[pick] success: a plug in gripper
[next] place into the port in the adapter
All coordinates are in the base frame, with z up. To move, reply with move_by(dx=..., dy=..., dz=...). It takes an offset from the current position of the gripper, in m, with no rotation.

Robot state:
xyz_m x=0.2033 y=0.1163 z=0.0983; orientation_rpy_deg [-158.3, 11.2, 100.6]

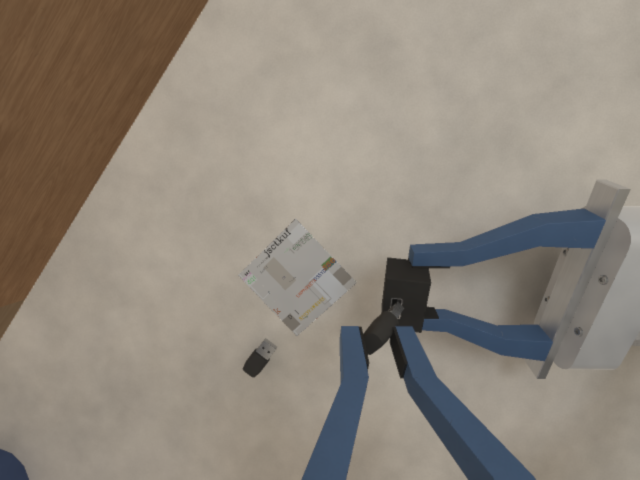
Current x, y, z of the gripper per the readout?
x=0.2033 y=0.1163 z=0.0983
